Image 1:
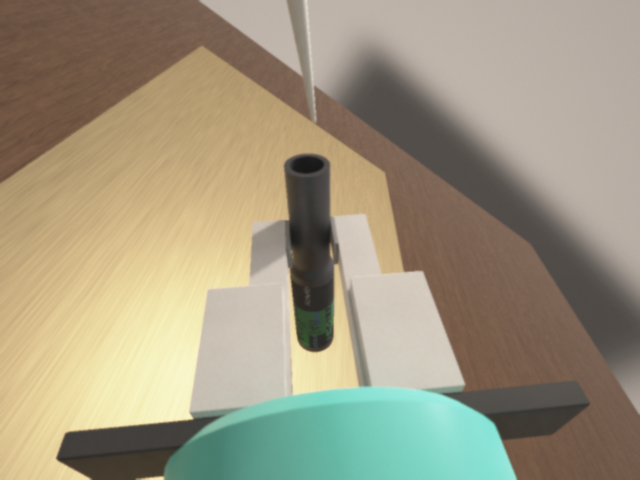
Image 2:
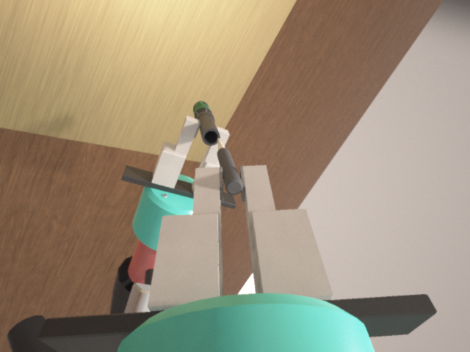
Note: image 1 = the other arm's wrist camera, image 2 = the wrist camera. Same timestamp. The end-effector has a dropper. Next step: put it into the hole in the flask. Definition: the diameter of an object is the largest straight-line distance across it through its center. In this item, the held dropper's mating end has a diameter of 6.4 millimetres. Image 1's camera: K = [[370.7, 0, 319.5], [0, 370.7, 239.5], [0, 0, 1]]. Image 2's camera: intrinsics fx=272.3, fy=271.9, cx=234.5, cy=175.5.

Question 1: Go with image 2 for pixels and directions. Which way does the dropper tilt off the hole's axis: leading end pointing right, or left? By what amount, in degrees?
1.3 degrees right
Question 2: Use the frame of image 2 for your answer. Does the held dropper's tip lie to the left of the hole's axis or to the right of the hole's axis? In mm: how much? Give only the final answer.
5.0 mm right
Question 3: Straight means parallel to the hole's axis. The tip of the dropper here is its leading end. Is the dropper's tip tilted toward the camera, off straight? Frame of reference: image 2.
No.
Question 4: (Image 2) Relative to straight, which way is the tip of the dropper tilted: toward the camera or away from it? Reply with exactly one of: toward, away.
away
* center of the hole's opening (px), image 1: (306, 164)
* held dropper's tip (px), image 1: (314, 122)
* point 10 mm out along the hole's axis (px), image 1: (305, 136)
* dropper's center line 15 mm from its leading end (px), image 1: (306, 71)
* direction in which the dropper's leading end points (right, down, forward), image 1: [0.13, 0.79, 0.60]
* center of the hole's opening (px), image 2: (211, 137)
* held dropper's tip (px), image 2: (218, 139)
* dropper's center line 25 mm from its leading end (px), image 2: (221, 147)
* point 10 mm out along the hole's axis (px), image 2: (212, 141)
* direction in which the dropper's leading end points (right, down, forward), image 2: [-0.13, -0.35, 0.93]
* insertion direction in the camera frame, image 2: [-0.19, -0.46, 0.87]
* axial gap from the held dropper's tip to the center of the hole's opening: 12.5 mm
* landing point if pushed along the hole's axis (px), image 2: (216, 134)
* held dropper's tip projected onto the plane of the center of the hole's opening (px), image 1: (315, 157)
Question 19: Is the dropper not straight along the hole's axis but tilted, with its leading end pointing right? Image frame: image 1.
yes
